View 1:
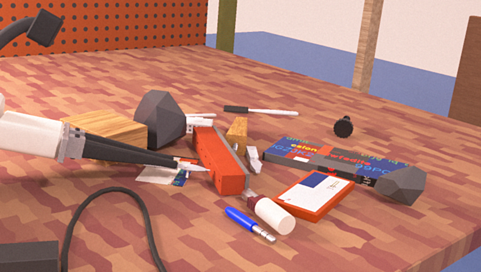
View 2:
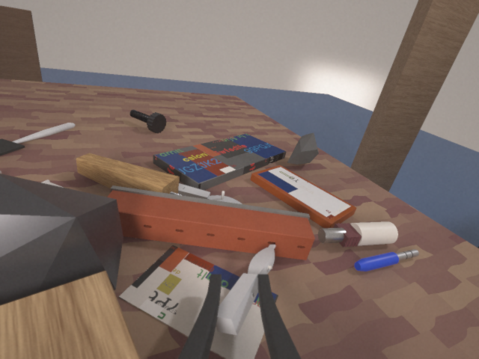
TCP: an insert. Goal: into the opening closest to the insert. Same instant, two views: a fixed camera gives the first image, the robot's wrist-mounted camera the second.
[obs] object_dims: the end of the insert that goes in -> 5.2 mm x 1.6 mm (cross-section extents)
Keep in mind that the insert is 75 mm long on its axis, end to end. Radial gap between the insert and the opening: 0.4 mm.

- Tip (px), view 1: (210,170)
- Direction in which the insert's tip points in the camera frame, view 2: [0.44, -0.37, 0.82]
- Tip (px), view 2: (272,245)

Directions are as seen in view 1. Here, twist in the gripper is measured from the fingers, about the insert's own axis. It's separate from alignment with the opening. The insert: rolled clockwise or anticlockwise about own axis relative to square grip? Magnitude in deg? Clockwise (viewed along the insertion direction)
Hard to tell from this view: somewhere between 18 degrees clockwise and 27 degrees anticlockwise. I'd look again from closer, or from another side.
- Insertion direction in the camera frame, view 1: [0.96, -0.01, 0.28]
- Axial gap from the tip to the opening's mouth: 5.0 mm
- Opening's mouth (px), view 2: (271,243)

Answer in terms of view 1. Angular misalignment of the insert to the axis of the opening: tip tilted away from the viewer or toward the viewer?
Toward

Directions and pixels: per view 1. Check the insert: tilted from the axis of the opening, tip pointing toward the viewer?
Yes

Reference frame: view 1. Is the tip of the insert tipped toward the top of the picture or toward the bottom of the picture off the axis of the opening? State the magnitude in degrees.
10 degrees down

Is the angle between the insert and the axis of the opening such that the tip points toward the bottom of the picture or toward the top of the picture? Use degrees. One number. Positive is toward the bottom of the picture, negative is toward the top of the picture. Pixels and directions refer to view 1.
10
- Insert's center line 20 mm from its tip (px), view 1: (192,168)
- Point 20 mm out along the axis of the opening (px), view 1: (196,172)

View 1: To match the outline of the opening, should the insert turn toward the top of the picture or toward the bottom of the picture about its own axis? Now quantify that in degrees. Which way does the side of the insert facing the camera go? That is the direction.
Unclear from this view: somewhere between 24 degrees down and 69 degrees down. I'd look again from closer, or from another side.
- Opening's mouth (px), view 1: (214,172)
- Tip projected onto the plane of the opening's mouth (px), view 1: (214,170)

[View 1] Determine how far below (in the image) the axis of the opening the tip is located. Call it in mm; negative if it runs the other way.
-2.1

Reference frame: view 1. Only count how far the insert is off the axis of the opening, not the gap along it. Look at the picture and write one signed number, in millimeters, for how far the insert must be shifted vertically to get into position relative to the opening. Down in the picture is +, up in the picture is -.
+2.1 mm
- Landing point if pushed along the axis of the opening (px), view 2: (272,241)
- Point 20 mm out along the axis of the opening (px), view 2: (274,262)

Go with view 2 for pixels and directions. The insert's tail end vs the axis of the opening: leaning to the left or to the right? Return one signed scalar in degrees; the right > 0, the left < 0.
-25

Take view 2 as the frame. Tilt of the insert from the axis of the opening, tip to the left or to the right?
Right
